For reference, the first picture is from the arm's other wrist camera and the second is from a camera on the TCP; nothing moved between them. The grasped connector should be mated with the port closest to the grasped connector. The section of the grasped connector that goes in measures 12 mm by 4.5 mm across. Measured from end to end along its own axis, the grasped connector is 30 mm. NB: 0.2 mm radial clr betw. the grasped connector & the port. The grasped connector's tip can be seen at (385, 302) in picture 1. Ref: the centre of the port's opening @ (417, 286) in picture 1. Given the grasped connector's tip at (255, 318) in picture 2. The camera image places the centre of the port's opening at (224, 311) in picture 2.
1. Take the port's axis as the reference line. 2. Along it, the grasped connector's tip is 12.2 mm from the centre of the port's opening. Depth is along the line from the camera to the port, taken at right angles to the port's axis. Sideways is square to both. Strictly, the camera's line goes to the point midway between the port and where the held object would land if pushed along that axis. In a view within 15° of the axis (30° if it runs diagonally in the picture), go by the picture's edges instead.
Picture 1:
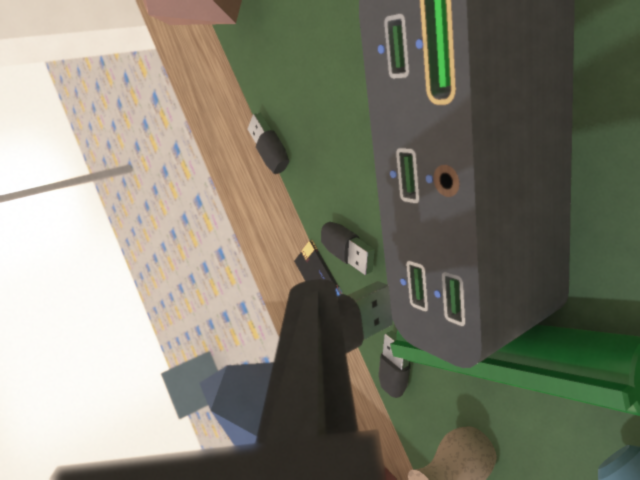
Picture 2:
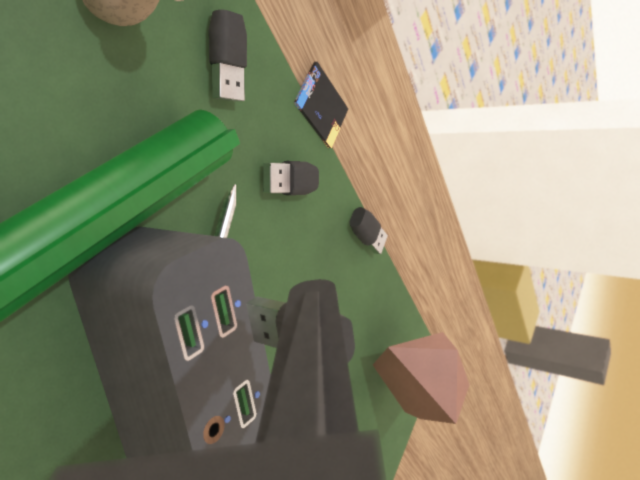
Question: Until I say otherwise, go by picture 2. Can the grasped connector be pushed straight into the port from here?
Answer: Yes. It's lined up and straight, so slide it straight in.
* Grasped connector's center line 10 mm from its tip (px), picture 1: (357, 316)
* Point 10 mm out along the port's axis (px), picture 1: (391, 299)
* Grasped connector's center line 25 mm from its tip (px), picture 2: (328, 337)
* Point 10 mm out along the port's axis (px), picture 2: (249, 317)
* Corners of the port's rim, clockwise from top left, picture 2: (213, 295), (226, 288), (234, 326), (222, 334)
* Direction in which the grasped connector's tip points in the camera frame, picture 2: [-0.80, -0.09, 0.60]
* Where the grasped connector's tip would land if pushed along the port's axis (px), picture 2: (224, 311)
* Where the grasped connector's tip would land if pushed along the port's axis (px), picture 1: (417, 286)
